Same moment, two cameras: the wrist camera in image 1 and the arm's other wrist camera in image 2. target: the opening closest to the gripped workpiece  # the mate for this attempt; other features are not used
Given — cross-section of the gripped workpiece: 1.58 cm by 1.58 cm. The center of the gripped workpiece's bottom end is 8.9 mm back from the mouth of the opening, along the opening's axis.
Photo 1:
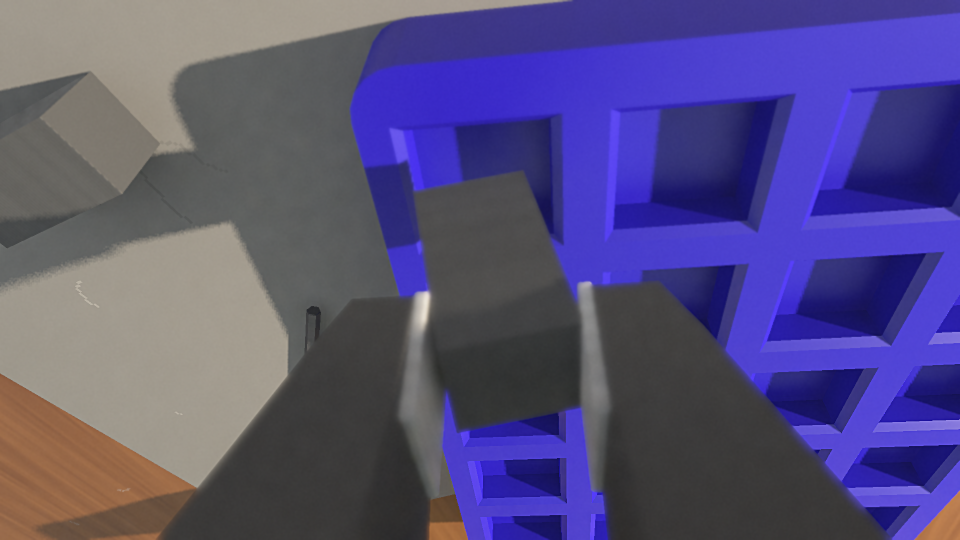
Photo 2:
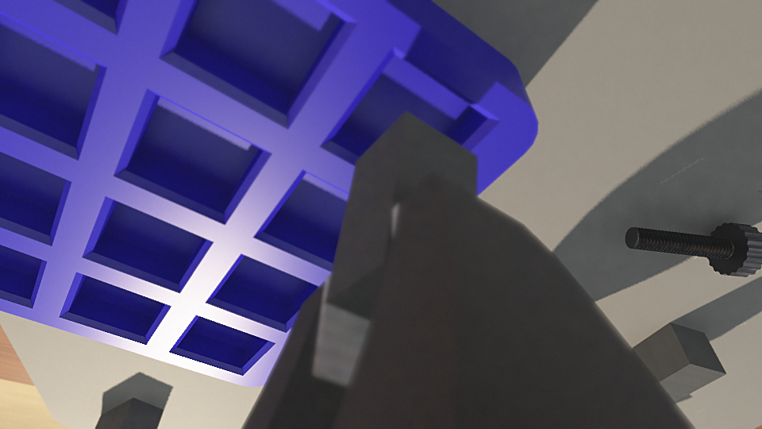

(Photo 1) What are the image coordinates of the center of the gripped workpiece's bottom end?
[474, 223]
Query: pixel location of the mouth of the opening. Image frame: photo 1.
[483, 191]
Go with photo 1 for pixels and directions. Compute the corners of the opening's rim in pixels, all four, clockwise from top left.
[401, 136], [551, 123], [554, 239], [426, 248]
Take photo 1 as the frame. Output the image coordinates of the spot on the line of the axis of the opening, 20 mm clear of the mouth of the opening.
[481, 277]
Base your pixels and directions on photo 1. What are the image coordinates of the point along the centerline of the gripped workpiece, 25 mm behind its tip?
[507, 350]
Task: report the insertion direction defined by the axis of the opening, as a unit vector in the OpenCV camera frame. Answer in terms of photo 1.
[0.02, -0.69, 0.73]
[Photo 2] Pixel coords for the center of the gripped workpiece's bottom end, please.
[415, 158]
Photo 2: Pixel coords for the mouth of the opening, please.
[407, 134]
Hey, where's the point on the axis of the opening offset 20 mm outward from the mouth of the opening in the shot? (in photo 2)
[410, 202]
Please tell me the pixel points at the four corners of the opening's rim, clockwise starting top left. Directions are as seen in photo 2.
[395, 58], [489, 122], [418, 194], [329, 145]
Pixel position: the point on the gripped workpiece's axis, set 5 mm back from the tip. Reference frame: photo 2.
[412, 179]
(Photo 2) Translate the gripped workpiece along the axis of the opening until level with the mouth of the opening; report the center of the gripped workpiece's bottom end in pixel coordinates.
[413, 131]
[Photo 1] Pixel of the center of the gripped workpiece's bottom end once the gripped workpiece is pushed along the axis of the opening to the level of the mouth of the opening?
[475, 189]
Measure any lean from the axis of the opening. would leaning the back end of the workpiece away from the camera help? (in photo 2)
no
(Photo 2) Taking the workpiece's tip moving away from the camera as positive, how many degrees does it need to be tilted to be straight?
8°
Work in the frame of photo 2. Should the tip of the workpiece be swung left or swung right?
It should be swung left.
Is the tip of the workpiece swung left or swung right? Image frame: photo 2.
It's swung right.
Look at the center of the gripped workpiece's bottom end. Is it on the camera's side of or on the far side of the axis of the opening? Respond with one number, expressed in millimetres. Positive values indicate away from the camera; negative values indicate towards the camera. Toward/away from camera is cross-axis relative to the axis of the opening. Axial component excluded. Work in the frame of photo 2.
-0.5
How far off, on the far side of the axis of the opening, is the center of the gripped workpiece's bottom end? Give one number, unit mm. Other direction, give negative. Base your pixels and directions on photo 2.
-0.5
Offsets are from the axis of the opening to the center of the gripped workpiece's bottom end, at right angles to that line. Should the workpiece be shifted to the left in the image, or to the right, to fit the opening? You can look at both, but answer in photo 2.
It should be shifted to the left.
